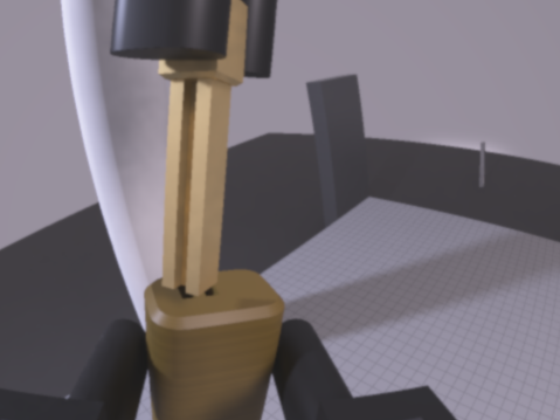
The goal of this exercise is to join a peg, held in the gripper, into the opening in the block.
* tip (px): [190, 283]
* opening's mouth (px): [196, 287]
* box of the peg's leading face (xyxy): [162, 274, 217, 295]
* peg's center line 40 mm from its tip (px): [200, 98]
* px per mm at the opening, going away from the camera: 1.9
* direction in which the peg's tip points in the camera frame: [-0.06, 0.96, 0.29]
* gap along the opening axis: 0.0062 m
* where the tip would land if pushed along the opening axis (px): [189, 307]

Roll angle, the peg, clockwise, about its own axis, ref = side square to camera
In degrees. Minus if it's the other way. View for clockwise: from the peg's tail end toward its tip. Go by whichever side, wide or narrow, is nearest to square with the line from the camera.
29

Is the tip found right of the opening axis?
no

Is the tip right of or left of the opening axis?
left

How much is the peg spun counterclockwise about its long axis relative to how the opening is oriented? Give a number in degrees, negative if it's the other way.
-44

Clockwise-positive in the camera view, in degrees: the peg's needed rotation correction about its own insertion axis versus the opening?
-44°

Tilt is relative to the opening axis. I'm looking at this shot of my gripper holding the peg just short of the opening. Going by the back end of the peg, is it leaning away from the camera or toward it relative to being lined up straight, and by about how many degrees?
Away from the camera, 6°

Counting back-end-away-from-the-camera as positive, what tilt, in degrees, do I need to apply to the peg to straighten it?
-6 degrees

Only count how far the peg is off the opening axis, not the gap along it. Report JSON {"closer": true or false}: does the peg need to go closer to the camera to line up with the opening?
{"closer": false}

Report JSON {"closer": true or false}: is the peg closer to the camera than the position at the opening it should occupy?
{"closer": true}
